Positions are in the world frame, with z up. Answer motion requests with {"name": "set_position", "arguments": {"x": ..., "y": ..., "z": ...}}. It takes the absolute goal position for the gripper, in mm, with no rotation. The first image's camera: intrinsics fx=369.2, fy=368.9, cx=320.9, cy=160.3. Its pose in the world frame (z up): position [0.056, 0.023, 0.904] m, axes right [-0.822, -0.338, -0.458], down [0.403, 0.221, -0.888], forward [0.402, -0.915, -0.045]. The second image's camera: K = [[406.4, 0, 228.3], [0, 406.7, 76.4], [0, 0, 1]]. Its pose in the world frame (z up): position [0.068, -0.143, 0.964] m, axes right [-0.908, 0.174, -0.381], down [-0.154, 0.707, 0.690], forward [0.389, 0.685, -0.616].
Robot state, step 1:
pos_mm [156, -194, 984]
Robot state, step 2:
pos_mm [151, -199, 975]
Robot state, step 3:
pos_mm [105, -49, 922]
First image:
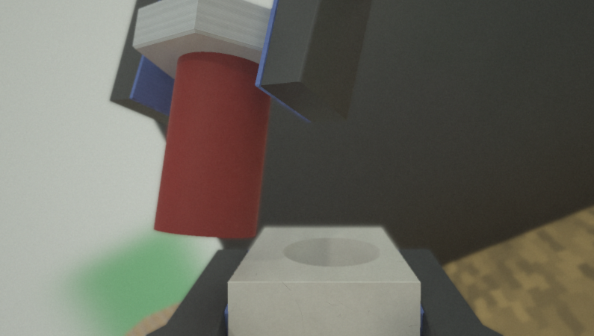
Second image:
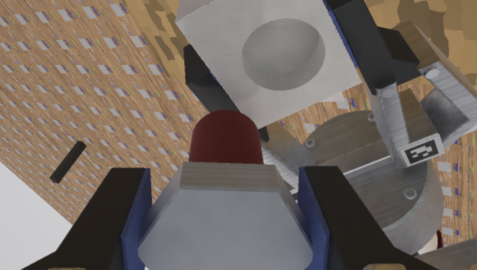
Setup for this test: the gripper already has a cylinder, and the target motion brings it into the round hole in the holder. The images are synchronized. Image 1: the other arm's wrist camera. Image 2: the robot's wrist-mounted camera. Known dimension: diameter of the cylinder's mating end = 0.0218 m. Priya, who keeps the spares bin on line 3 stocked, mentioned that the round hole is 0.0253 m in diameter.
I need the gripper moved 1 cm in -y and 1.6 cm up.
{"name": "set_position", "arguments": {"x": 105, "y": -59, "z": 938}}

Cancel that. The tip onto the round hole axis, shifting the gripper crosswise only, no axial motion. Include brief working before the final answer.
Now at [105, -49, 922]
Move by [-18, -22, -13]
x: 105 - 18 = 87
y: -49 - 22 = -71
z: 922 - 13 = 909
=> {"name": "set_position", "arguments": {"x": 87, "y": -71, "z": 909}}
